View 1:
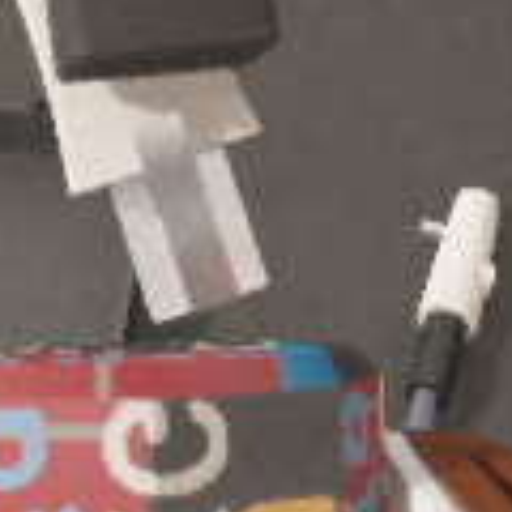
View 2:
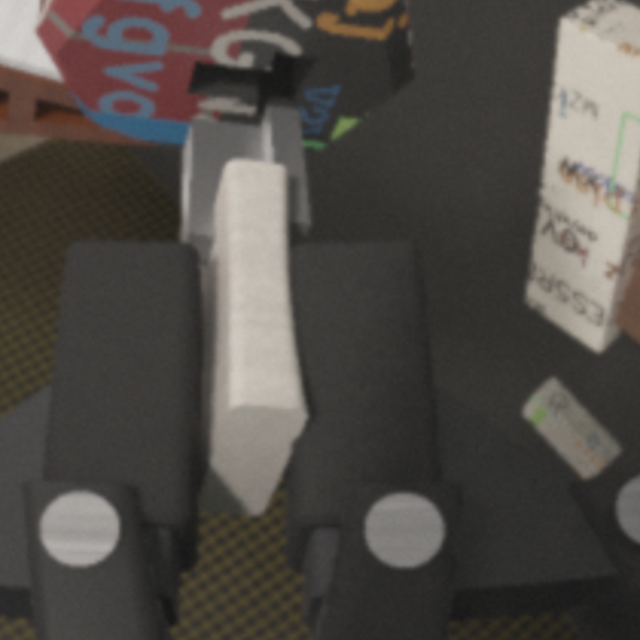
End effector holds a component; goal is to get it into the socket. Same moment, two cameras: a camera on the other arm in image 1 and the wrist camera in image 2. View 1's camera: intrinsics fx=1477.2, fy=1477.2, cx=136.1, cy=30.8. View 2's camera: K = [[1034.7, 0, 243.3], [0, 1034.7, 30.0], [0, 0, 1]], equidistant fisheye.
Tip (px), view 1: (213, 304)
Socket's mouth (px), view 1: (157, 349)
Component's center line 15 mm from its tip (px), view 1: (144, 101)
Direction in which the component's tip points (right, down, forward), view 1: [0.32, 0.94, -0.14]
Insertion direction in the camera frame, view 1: [0.03, 0.99, -0.17]
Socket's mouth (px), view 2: (249, 84)
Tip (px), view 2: (237, 139)
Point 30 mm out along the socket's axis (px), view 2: (241, 438)
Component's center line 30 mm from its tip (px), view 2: (247, 444)
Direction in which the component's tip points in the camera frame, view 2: [-0.02, -0.58, 0.81]
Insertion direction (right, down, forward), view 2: [0.02, -0.79, 0.62]
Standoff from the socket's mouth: 2.9 mm
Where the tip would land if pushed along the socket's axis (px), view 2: (238, 110)
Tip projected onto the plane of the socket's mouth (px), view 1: (214, 347)
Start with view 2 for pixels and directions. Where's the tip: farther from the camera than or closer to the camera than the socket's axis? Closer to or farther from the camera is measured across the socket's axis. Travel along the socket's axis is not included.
Farther
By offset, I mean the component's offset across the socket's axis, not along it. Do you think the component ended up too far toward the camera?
No
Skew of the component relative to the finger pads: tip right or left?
Left
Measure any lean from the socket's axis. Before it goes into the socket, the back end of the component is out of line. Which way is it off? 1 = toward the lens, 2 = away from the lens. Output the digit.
1
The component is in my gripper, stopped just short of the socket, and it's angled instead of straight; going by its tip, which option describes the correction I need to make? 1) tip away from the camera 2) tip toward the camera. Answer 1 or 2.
2
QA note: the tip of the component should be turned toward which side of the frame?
Right
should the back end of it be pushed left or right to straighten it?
left
